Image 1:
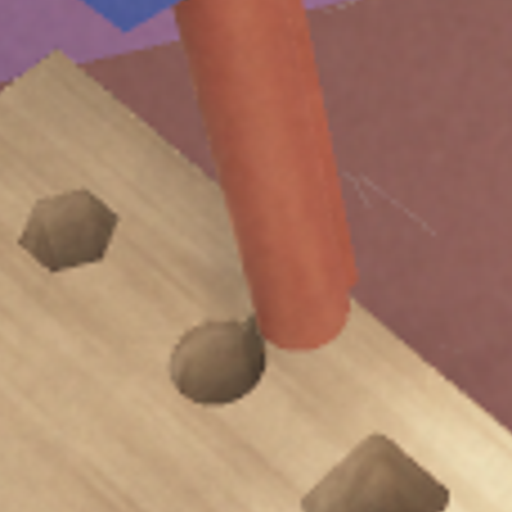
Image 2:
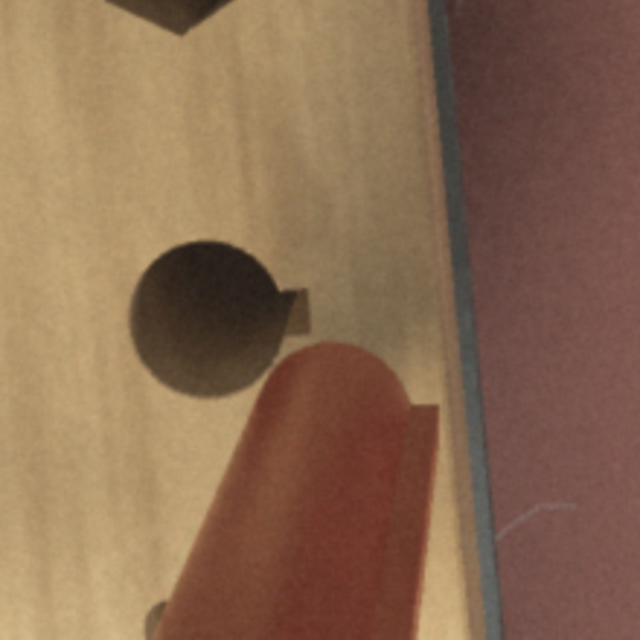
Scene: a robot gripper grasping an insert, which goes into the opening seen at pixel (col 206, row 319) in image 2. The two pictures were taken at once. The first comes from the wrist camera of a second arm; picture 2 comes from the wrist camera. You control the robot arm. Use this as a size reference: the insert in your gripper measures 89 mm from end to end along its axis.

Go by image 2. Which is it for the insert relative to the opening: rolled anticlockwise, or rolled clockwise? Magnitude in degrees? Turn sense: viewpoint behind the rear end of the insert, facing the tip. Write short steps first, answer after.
Across its tip, its midline runs from (241, 418) to (426, 425)
Matched to the opening, that would run from (242, 427) to (425, 415)
So it's rolled about 6° clockwise
Final answer: clockwise, 6°
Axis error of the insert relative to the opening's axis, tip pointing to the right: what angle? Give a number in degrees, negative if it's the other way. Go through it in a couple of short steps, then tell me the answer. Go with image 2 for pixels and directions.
Tip at (333, 421)
30 mm back along its center line: (291, 567)
If it were straight, that would be at (303, 576)
The difference has a component of 14.3 px to the left
At about 18.1 px/mm, that's 14.3 / 18.1 = 0.8 mm
Its rear end leans asin(0.8 / 30) = 2° that way, so its tip points to the right
Final answer: 2
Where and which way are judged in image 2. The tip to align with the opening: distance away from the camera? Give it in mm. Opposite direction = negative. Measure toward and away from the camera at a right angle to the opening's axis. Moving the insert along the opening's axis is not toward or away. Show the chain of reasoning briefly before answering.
Image 2: tip at (333, 421), opening at (206, 319)
Image 1: tip at (302, 310), opening at (217, 361)
Let g be the gap along the axis, d the offset away from image 2's camera, and s the offset to the right in image 2
s ≈ 10.8 mm
In image 2 it looks 2.4 mm out along the axis: 0.26 g + 0.96 d - 0.12 s = 2.4
In image 1 it looks 3.2 mm out along the axis: 0.49 g - 0.87 d + 0.11 s = 3.2
Solving: g = 7.4 mm, d = 1.8 mm
Final answer: -1.8
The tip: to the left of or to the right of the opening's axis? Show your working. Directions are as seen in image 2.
Tip at (333, 421), opening at (206, 319)
Gap along the axis ≈ 7.5 mm
Pushed straight in, it lands at (339, 392)
Its miss has a component of 148.8 px to the right
Scale that way ≈ 13.82 px/mm
Offset = 148.8 / 13.82 = 10.8 mm
Final answer: right
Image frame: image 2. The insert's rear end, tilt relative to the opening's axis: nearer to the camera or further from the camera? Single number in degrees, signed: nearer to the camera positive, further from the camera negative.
0
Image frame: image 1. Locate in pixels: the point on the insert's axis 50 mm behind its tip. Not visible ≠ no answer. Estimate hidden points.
(244, 67)
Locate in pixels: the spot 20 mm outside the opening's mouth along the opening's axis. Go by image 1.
(196, 276)
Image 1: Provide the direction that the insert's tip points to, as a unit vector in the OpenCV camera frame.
[-0.02, 0.58, 0.82]
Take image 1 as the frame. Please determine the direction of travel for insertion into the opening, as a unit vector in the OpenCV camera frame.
[-0.05, 0.58, 0.81]
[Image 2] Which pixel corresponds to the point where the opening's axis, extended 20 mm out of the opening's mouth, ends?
(171, 394)
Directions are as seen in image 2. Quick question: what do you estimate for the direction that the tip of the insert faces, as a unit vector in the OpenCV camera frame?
[0.10, 0.02, 0.99]
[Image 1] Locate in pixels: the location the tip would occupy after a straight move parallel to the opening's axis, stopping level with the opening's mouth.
(308, 341)
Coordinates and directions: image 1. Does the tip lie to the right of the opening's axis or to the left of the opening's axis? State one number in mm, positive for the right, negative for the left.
10.9
